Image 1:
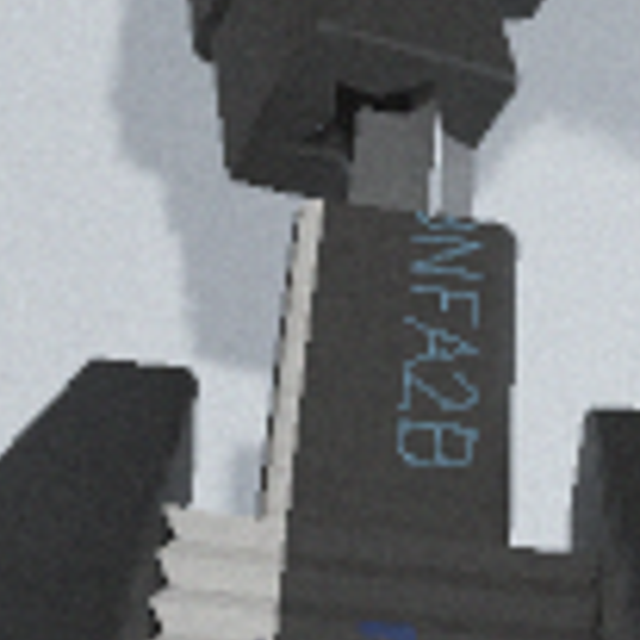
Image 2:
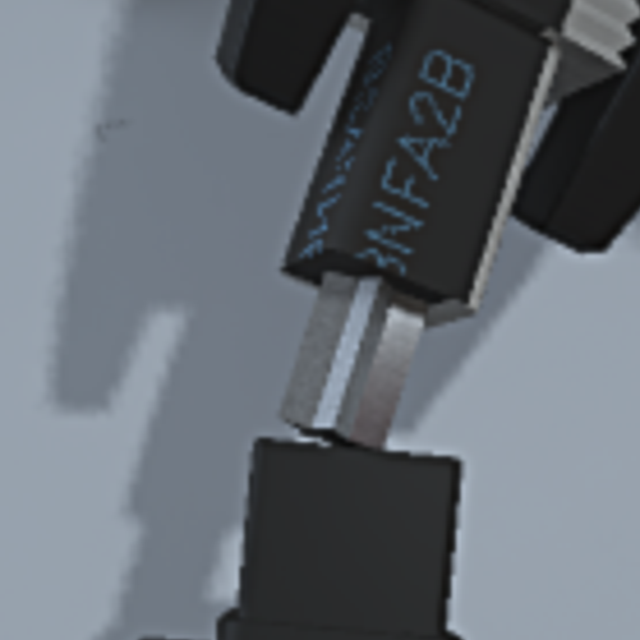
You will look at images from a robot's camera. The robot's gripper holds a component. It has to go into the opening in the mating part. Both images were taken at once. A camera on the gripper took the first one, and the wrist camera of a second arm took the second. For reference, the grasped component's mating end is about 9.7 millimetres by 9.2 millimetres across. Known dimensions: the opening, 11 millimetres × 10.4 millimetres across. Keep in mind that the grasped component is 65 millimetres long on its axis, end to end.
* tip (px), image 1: (409, 141)
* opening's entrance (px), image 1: (372, 131)
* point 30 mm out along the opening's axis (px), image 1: (440, 457)
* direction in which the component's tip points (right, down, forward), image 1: [-0.03, -0.74, 0.67]
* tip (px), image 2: (329, 437)
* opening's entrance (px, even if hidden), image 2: (356, 453)
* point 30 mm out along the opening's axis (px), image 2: (394, 126)
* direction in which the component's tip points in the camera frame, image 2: [-0.27, 0.95, -0.12]
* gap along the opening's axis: 1.0 mm
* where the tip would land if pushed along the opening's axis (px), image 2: (327, 449)
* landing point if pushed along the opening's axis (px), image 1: (407, 132)
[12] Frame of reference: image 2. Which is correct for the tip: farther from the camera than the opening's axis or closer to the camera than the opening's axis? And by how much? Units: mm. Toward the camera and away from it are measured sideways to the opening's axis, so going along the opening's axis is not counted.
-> 0.8 mm closer
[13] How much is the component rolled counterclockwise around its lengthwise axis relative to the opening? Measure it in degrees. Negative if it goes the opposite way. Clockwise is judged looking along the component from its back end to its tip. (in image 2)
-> +20
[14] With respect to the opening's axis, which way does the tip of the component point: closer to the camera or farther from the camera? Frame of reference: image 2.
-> closer
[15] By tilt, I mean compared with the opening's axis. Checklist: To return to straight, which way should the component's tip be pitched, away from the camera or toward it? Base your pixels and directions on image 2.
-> The tip should be pitched 5° away from the camera.
